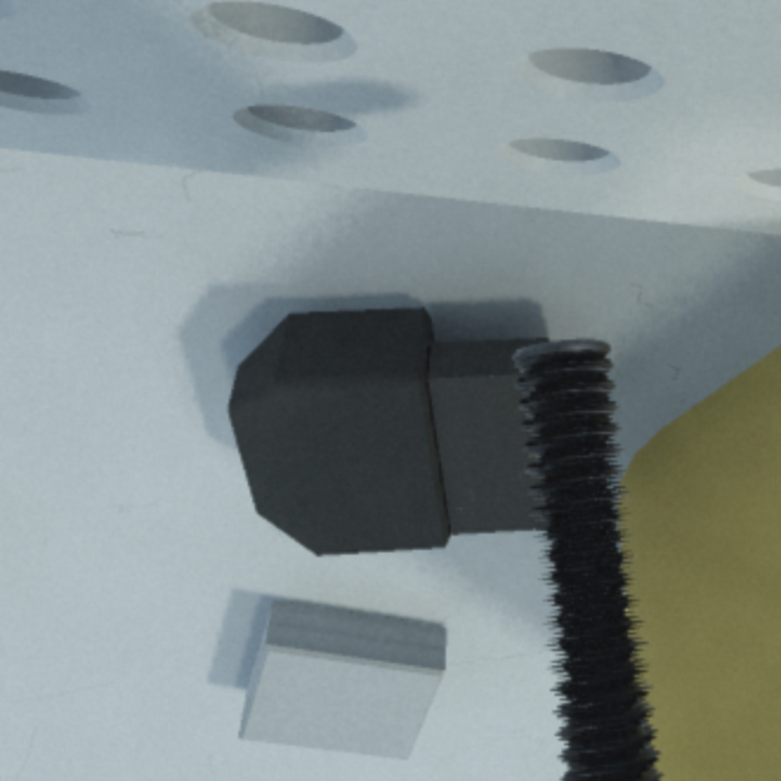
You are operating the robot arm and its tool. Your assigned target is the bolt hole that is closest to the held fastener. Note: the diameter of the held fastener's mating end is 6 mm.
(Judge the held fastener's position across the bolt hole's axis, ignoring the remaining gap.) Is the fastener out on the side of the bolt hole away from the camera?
No

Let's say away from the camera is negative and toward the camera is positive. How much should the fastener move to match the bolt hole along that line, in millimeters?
-1.2 mm

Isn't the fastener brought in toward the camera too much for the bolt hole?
Yes

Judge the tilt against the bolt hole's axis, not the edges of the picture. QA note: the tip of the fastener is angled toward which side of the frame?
Left

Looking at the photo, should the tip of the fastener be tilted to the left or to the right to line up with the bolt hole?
To the right.
